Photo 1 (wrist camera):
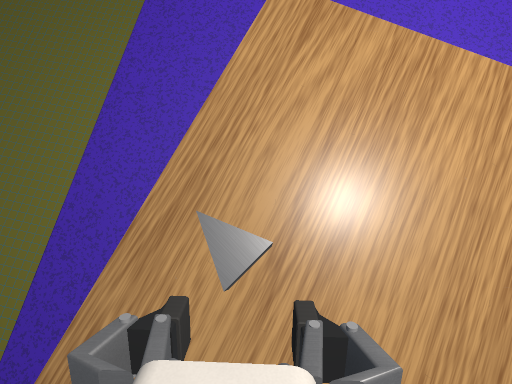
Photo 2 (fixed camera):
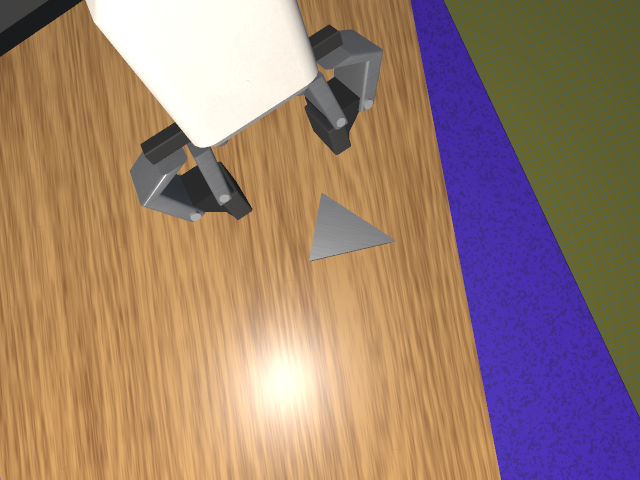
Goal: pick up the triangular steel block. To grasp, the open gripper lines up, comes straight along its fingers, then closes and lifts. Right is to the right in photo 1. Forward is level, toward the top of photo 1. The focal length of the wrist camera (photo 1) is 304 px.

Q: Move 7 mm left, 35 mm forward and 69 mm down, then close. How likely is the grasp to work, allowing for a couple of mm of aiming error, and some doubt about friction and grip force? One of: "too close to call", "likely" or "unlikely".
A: unlikely

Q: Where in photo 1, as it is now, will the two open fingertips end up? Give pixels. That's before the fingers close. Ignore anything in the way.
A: (205, 254) and (272, 256)
